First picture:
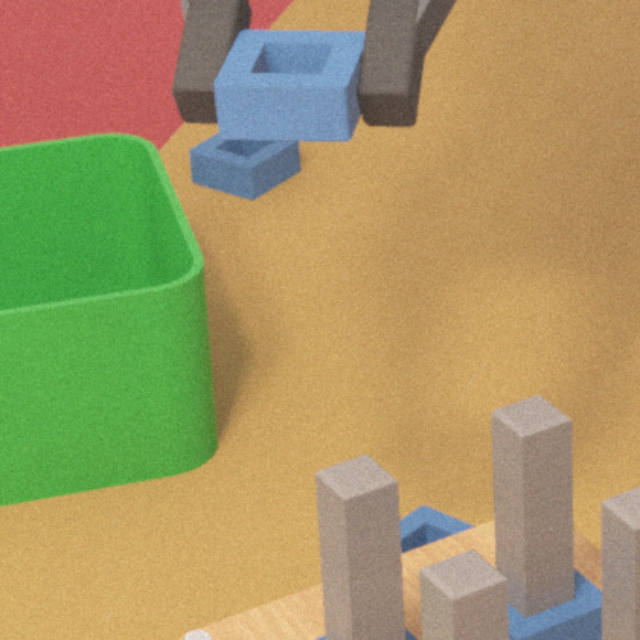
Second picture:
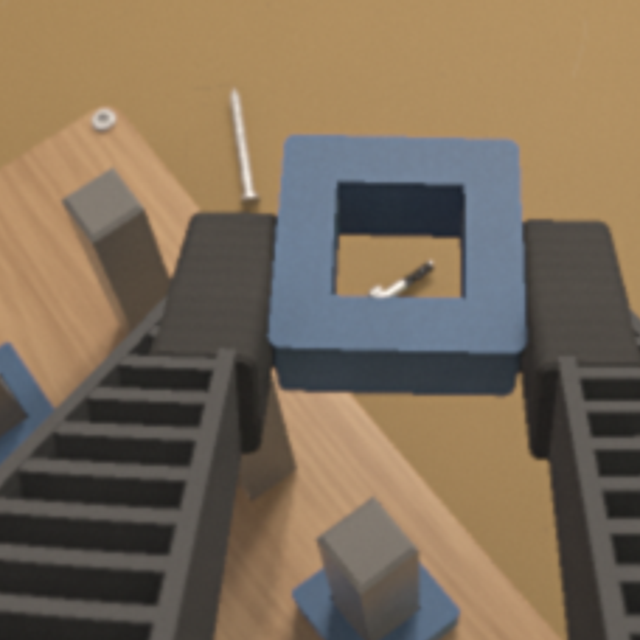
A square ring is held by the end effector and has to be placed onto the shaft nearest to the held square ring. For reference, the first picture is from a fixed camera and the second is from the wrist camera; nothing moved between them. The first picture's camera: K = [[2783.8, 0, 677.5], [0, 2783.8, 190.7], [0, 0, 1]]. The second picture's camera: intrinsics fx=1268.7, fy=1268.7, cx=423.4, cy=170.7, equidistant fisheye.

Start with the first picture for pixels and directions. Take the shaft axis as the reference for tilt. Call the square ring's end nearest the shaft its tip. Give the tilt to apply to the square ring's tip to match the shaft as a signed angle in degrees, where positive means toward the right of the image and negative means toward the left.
-2°
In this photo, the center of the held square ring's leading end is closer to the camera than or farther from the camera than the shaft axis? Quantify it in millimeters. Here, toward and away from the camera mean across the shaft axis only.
Closer, 4 mm
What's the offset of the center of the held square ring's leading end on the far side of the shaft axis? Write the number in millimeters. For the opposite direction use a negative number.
-4
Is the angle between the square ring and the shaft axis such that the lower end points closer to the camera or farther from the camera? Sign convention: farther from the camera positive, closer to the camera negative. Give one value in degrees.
1
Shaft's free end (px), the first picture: (356, 472)
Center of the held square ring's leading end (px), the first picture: (297, 112)
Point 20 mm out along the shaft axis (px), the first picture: (351, 389)
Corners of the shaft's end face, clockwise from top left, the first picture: (321, 469), (366, 454), (390, 476), (346, 492)
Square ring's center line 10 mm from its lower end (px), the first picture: (293, 64)
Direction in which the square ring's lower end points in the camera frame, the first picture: [0.02, 0.88, 0.47]
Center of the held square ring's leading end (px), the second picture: (398, 290)
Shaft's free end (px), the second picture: (366, 543)
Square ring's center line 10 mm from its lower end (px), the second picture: (399, 244)
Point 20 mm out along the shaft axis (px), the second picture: (362, 509)
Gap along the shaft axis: 85 mm
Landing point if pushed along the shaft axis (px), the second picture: (404, 512)
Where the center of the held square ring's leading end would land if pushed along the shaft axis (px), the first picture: (320, 486)
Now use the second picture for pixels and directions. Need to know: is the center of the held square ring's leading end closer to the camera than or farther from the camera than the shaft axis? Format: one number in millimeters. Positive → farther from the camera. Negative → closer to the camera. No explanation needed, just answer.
5
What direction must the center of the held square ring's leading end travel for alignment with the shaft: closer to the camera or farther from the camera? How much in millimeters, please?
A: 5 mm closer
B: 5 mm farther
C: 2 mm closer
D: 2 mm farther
A
